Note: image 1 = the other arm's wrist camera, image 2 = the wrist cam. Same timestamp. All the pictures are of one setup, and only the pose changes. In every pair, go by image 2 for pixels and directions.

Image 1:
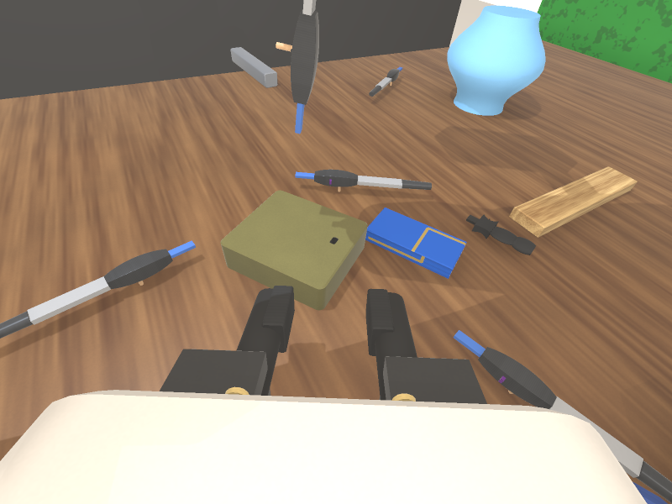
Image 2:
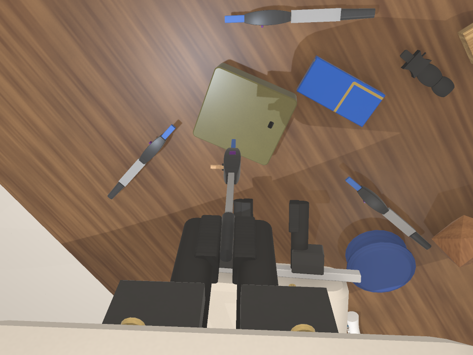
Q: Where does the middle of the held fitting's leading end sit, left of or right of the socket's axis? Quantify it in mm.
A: left, 19.8 mm
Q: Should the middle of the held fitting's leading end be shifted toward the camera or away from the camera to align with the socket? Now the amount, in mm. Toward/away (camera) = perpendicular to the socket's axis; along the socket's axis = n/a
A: away, 2.6 mm
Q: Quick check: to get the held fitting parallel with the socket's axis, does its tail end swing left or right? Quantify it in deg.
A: left, 7°
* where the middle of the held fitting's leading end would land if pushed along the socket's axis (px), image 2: (244, 114)
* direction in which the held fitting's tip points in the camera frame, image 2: [0.03, -0.50, 0.87]

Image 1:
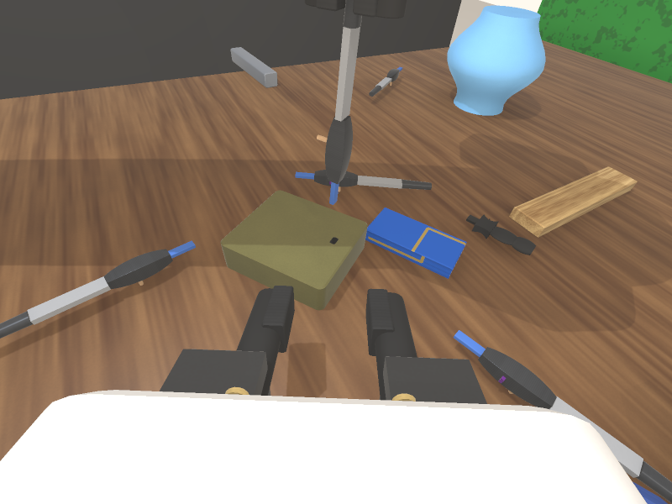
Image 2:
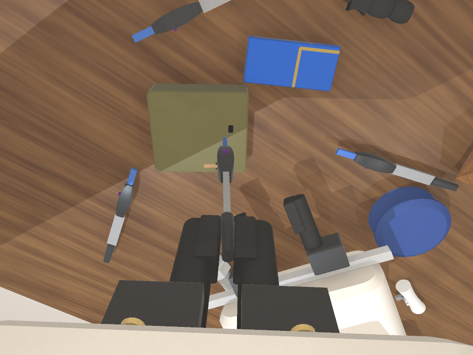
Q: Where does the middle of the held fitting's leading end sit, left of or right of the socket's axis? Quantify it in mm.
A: left, 3.1 mm
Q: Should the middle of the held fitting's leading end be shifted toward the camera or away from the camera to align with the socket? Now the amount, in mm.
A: away, 2.0 mm
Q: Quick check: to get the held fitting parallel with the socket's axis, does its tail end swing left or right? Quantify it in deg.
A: left, 2°
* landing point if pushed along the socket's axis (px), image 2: (225, 125)
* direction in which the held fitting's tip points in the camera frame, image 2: [-0.03, -0.51, 0.86]

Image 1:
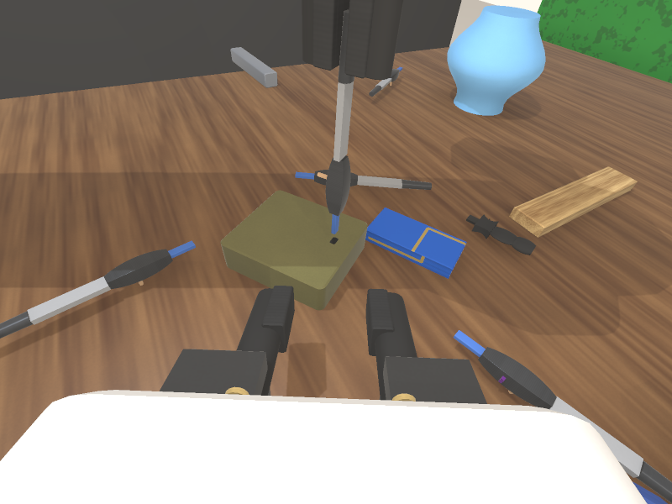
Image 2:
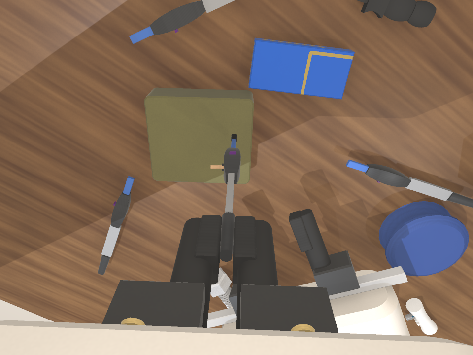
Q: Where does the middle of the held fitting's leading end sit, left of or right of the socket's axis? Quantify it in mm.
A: 0.0 mm
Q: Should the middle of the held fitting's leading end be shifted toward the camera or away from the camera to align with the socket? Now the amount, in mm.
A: 0.0 mm
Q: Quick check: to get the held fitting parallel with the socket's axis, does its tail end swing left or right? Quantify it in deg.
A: 0°
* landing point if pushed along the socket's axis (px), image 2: (233, 137)
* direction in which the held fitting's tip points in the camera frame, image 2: [0.03, -0.50, 0.87]

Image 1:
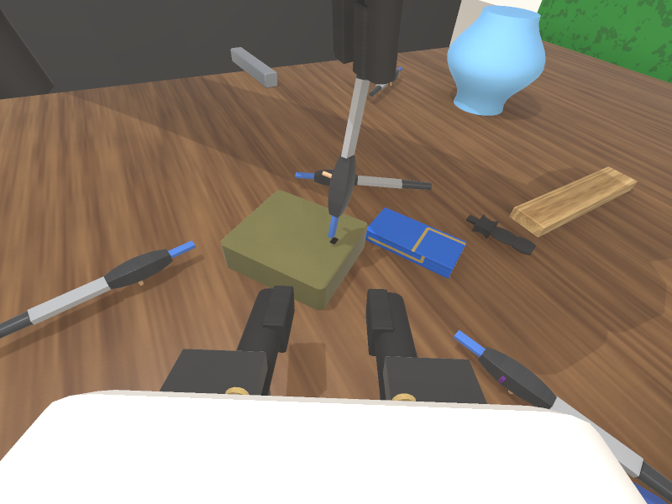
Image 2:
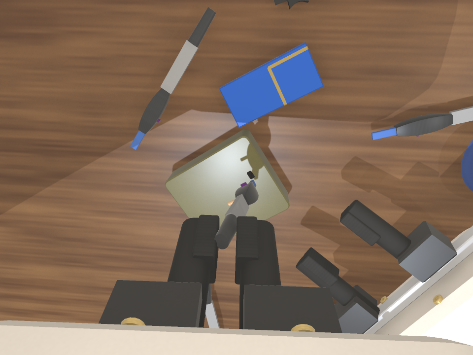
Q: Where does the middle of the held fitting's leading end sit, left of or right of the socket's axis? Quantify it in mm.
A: right, 2.0 mm
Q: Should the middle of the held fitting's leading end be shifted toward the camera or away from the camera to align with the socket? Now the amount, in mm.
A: toward, 2.8 mm
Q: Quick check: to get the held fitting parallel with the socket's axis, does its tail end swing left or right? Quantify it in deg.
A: right, 5°
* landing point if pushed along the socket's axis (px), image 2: (253, 179)
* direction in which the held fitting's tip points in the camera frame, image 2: [0.17, -0.19, 0.97]

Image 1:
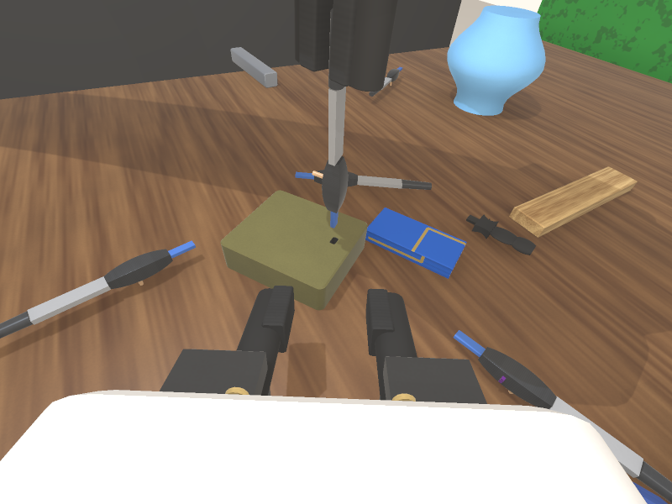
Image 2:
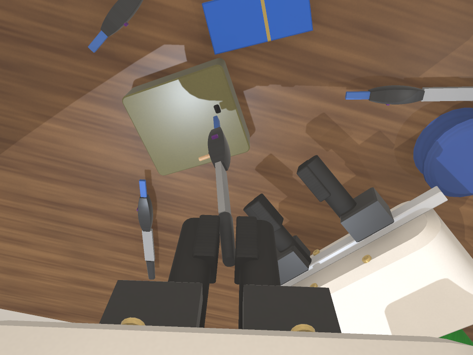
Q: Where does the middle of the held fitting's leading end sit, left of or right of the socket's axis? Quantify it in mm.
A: right, 0.7 mm
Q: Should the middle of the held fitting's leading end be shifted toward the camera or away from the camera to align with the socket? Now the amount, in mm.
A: toward, 1.2 mm
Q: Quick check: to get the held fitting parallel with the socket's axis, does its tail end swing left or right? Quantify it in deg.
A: left, 9°
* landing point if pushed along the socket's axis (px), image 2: (218, 111)
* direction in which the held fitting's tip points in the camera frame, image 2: [-0.09, -0.65, 0.76]
